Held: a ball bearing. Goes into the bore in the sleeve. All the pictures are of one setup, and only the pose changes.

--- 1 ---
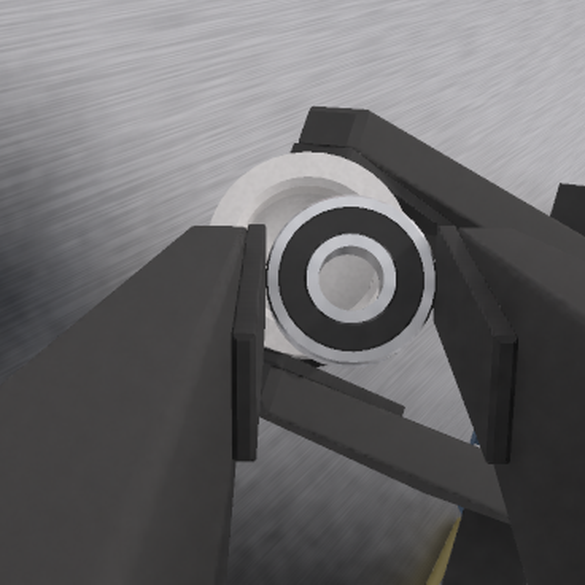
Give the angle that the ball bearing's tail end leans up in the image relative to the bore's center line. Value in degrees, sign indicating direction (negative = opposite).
0

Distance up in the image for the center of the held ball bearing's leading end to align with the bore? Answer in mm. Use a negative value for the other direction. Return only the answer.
8

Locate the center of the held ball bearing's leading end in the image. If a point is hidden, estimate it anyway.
(348, 285)

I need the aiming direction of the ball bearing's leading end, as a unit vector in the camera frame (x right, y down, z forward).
[0.01, 0.20, 0.98]

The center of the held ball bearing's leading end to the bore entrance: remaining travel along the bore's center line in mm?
Hard to tell when looking along the axis: roughly 12 to 28 mm. A side view would help.

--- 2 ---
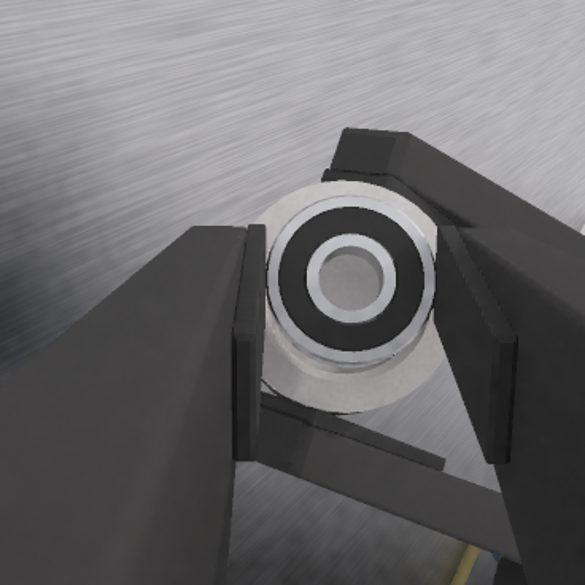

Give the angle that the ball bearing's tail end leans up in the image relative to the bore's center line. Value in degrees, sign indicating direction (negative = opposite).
0

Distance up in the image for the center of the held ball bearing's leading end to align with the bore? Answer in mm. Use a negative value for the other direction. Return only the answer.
0

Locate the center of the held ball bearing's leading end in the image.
(348, 285)

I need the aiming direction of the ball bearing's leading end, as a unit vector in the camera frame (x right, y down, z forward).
[0.01, 0.20, 0.98]

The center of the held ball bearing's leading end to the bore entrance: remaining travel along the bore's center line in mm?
Hard to tell when looking along the axis: roughly 0 to 12 mm. A side view would help.

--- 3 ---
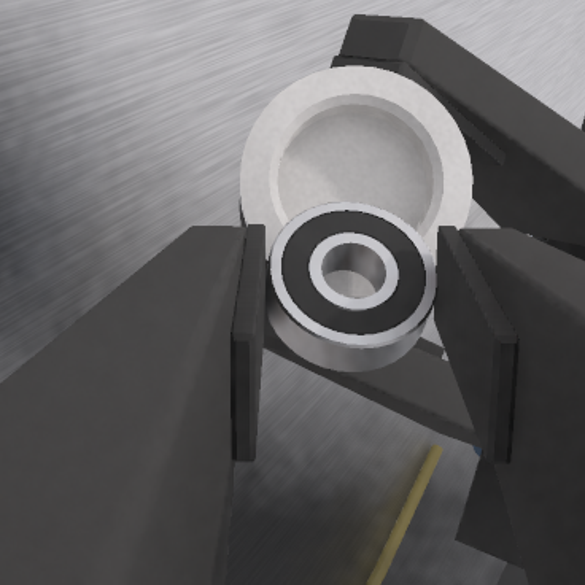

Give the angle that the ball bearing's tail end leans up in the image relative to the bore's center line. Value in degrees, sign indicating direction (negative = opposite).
27

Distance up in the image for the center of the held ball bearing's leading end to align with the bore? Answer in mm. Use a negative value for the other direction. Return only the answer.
16

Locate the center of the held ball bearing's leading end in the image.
(345, 297)

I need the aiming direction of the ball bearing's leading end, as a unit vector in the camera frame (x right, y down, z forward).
[-0.09, 0.57, 0.82]

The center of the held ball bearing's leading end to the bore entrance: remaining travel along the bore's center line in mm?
Hard to tell when looking along the axis: roughly 0 to 10 mm. A side view would help.

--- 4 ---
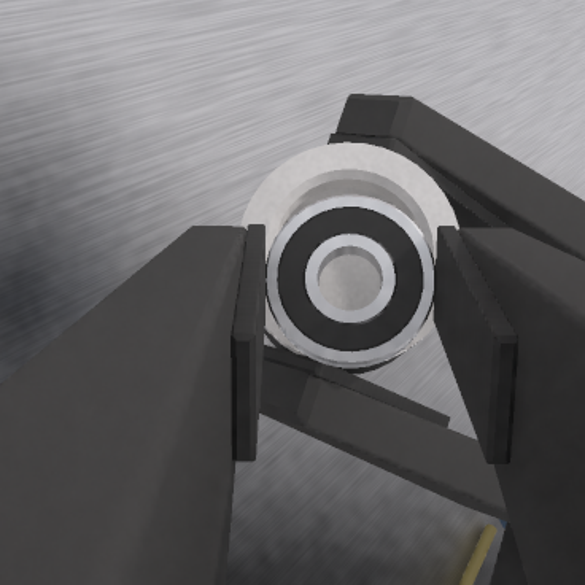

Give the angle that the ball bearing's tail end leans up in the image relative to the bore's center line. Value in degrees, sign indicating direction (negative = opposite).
0

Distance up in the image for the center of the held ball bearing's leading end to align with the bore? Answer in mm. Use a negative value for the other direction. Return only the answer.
6

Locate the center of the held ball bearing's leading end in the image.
(349, 285)

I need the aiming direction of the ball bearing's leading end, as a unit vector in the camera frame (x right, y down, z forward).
[0.07, 0.20, 0.98]

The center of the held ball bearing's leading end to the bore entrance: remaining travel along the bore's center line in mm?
Hard to tell when looking along the axis: roughly 1 to 16 mm. A side view would help.

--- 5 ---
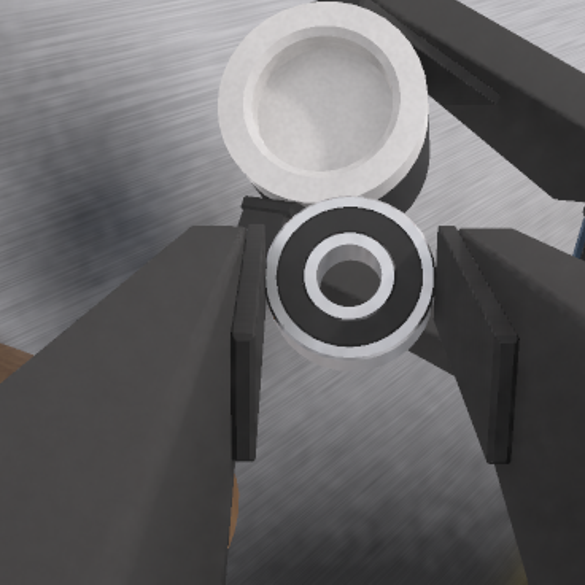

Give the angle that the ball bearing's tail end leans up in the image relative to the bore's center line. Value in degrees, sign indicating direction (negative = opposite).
8

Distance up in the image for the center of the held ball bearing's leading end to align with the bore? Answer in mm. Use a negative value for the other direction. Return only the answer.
30

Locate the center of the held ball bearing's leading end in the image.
(350, 290)

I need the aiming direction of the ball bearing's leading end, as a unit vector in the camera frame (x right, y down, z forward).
[0.11, 0.34, 0.93]

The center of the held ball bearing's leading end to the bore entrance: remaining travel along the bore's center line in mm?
16 mm
